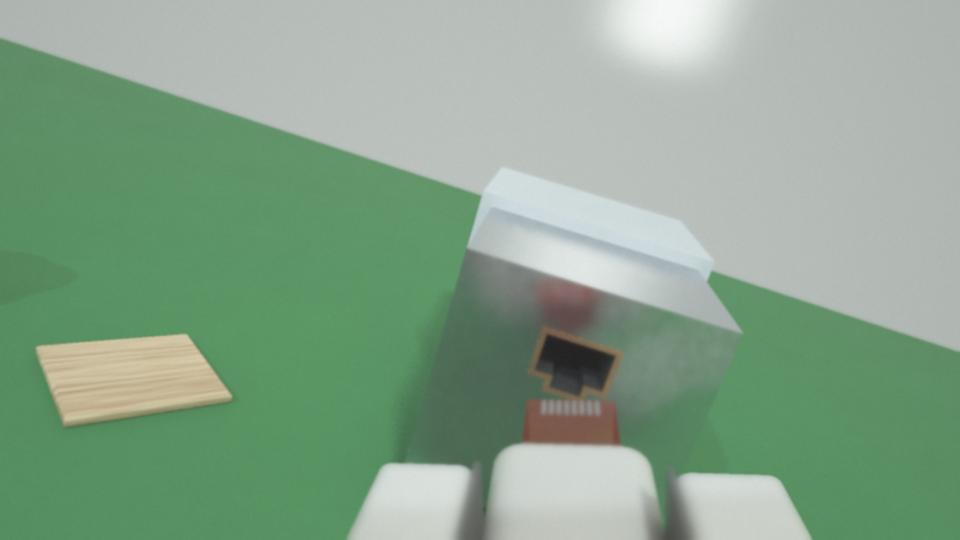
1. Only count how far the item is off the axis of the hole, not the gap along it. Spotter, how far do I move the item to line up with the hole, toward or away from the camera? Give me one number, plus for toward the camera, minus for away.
-1.0 mm
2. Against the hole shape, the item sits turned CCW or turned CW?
CCW
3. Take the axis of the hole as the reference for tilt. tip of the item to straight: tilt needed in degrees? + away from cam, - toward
+2°
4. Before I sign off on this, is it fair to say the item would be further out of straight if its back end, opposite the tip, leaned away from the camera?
Yes
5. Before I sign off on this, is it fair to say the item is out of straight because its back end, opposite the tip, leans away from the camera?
Yes
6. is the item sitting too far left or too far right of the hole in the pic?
too far left
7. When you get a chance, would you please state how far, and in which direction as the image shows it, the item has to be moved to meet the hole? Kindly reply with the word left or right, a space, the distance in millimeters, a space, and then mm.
right 0.8 mm
